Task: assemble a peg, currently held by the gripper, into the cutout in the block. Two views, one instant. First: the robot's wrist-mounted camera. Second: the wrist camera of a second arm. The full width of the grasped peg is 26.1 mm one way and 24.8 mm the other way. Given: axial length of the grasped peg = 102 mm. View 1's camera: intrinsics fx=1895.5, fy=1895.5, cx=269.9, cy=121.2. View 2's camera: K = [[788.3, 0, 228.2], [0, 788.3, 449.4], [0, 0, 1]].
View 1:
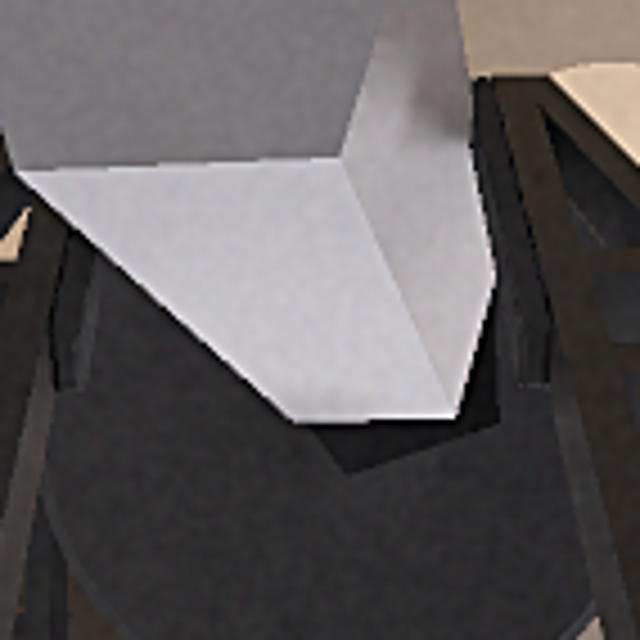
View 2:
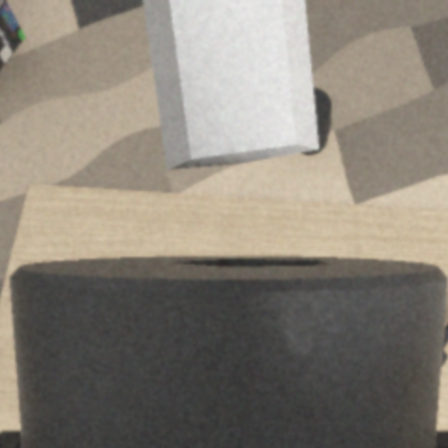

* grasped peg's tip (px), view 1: [371, 310]
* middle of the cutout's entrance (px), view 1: [385, 344]
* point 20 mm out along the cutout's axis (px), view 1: [393, 313]
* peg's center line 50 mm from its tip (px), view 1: [308, 194]
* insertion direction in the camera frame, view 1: [0.02, 0.27, 0.96]
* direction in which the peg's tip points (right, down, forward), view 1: [0.15, 0.27, 0.95]
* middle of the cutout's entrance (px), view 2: [254, 262]
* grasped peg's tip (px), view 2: [242, 157]
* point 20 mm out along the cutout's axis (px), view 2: [255, 137]
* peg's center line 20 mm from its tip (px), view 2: [227, 24]
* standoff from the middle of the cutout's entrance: 16.9 mm
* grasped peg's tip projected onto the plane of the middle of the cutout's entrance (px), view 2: [242, 262]
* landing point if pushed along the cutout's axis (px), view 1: [366, 337]
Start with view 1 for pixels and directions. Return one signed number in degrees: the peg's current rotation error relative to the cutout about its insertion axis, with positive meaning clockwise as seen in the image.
18
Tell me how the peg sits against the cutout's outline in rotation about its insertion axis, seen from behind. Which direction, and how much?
Clockwise, 18 degrees
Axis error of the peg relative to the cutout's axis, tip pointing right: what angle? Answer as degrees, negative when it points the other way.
7
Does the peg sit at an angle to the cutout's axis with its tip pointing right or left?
right
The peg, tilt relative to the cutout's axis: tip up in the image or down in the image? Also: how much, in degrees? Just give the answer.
0°
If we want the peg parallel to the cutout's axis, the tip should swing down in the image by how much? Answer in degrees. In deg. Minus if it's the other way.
0
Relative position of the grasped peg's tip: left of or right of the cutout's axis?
left
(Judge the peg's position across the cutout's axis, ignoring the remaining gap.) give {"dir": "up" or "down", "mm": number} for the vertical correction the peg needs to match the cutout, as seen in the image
{"dir": "down", "mm": 0.9}
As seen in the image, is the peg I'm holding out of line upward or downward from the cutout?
upward
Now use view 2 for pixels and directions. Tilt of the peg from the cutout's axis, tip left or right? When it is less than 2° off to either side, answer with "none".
right
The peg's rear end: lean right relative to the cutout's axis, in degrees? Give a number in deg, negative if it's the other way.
-7
